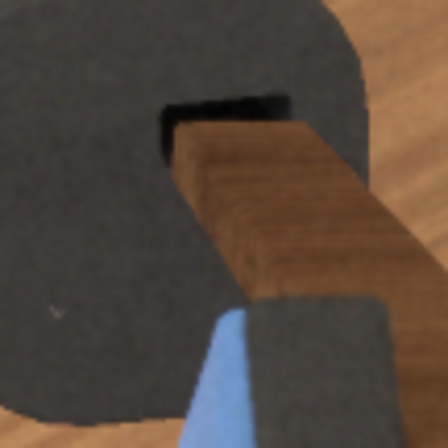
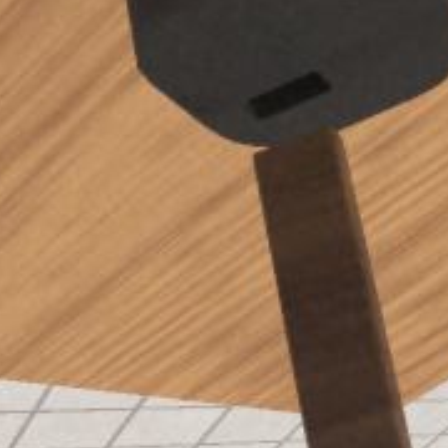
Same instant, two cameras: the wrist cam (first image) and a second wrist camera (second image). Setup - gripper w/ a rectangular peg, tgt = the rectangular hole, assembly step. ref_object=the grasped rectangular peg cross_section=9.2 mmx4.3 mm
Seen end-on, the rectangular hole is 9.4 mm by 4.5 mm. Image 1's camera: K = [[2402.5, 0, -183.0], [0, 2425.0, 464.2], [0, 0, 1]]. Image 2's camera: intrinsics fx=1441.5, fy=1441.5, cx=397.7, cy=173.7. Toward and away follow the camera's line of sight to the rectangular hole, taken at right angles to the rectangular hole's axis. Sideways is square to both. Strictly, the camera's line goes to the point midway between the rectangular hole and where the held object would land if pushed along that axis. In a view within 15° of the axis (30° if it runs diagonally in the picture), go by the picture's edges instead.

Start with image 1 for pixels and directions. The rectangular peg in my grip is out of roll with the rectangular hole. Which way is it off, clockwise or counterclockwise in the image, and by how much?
Clockwise, by 4.9°.

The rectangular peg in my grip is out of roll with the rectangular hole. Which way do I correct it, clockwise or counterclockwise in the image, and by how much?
Counterclockwise, by 4.9°.

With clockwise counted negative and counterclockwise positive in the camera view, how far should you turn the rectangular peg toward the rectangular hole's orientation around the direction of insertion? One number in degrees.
+4.9°

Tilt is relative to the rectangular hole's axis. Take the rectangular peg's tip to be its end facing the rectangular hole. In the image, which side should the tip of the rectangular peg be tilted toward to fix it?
Right

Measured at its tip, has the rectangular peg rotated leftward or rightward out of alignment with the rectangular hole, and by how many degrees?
Leftward, 1.9°

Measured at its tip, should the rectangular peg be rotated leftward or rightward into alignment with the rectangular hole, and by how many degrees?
Rightward, 1.9°
